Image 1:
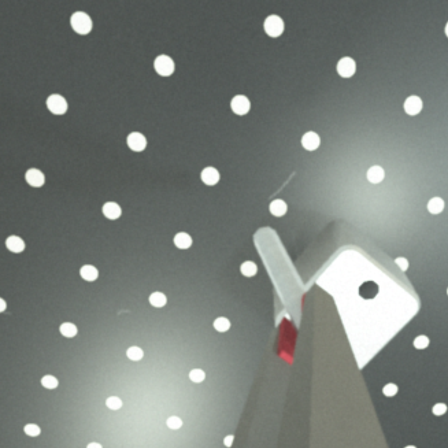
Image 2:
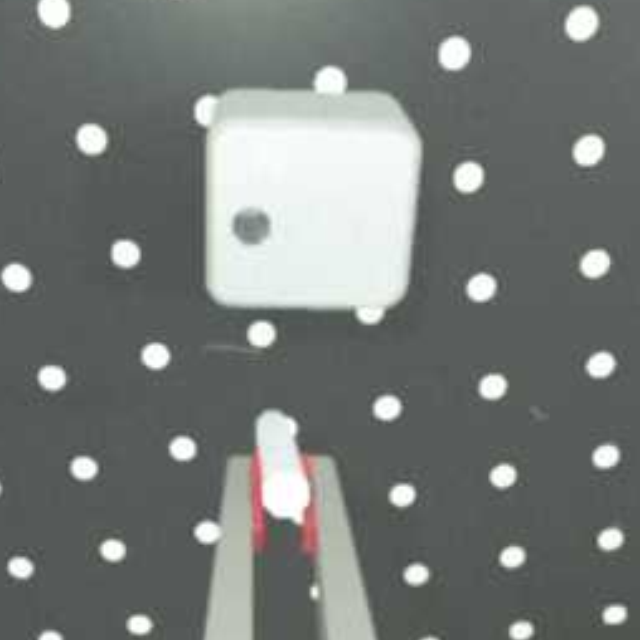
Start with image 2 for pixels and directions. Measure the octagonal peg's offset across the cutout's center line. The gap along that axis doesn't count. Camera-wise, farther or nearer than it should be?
Farther
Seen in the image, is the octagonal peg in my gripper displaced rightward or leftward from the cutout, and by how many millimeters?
Rightward, 3 mm
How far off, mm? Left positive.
-3 mm
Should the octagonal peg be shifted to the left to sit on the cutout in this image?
Yes
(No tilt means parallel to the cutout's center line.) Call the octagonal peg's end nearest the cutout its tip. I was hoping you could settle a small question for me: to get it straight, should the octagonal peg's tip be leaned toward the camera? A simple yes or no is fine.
Yes
